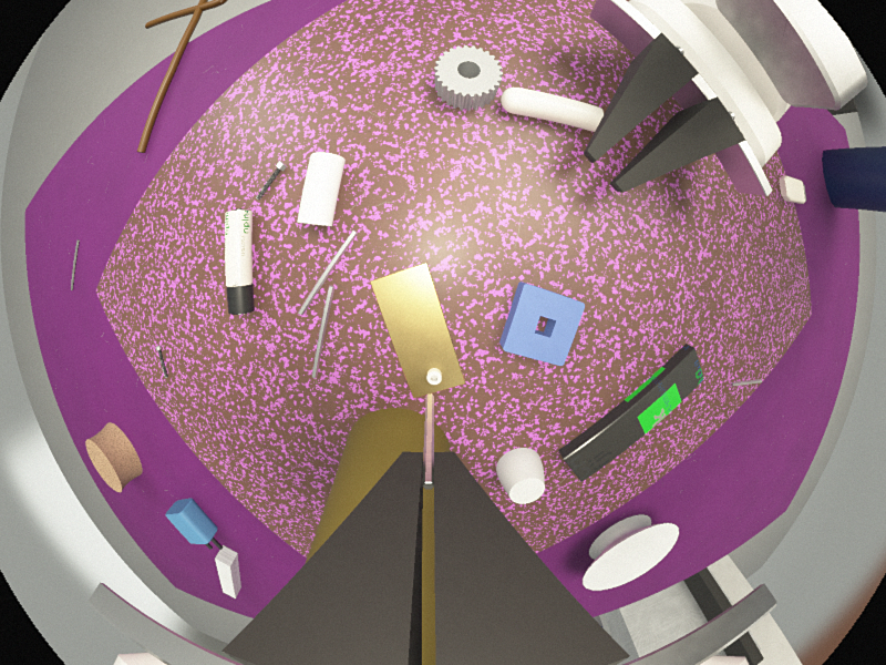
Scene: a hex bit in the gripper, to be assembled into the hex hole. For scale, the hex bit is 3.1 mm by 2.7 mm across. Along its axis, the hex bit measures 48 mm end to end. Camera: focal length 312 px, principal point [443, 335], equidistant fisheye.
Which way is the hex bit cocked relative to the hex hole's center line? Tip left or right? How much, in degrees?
1 degree left
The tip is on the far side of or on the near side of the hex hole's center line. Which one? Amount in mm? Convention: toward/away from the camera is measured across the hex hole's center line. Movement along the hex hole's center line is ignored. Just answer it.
4 mm to the near side
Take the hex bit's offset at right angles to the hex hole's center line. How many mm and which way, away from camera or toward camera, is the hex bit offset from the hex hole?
4 mm toward the camera.
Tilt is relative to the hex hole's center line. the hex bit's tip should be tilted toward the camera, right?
no
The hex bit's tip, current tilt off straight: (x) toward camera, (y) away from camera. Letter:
x
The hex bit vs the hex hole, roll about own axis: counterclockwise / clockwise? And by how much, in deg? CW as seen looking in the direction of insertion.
Hard to tell from this view: probably between 46 degrees clockwise and 3 degrees clockwise. I'd look again from closer, or from another side.
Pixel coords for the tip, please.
[430, 396]
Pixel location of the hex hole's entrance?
[434, 378]
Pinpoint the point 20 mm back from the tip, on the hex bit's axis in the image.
[429, 425]
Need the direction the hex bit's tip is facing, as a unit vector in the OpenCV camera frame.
[-0.03, -0.31, 0.95]
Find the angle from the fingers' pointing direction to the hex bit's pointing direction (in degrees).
0
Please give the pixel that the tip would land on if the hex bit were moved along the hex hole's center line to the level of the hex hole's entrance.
[431, 371]
